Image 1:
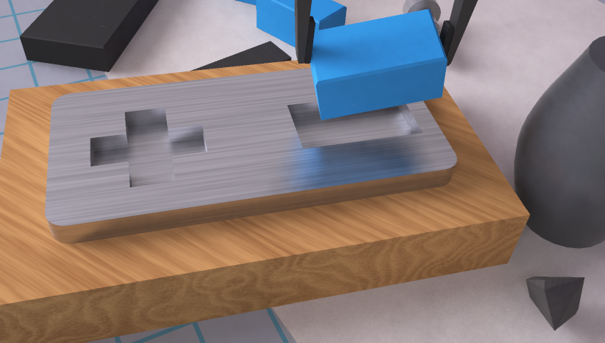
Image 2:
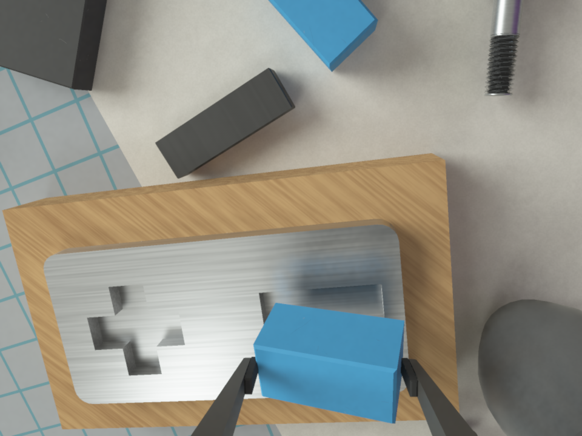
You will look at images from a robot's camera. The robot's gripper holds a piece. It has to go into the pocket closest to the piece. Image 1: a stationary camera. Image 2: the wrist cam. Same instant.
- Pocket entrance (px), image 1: [353, 118]
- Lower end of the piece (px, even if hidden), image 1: [374, 84]
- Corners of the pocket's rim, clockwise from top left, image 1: [287, 105], [399, 91], [422, 132], [303, 148]
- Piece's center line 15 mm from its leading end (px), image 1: [374, 57]
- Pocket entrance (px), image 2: [322, 319]
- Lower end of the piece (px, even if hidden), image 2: [338, 335]
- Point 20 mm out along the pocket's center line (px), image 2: [318, 347]
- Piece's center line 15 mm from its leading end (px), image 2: [328, 368]
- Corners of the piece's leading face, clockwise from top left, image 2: [279, 303], [401, 320], [400, 368], [284, 348]
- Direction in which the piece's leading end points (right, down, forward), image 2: [0.31, -0.47, 0.83]
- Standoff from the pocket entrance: 14.1 mm
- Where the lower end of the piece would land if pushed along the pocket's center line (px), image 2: [339, 316]
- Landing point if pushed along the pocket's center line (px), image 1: [369, 115]
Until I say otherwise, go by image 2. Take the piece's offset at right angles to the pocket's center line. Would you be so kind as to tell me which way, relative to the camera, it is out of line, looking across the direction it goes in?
Toward the camera
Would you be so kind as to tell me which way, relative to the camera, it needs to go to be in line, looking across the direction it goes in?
Away from the camera
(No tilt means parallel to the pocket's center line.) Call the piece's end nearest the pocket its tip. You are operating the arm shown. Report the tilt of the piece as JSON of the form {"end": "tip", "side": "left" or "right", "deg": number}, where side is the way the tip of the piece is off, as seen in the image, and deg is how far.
{"end": "tip", "side": "right", "deg": 10}
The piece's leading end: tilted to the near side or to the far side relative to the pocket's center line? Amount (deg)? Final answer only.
16° to the near side
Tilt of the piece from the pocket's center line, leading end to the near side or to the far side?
Near side
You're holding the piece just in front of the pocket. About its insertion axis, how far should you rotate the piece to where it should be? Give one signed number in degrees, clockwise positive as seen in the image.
-6°
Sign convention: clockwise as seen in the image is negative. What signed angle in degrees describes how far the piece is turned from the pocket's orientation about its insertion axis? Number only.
-6
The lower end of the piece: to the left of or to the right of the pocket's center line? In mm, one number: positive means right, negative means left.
6.2
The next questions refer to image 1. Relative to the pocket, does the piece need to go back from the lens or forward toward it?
Forward toward the lens, 3.2 mm.
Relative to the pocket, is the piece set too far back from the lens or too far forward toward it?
Too far back from the lens, 3.2 mm.
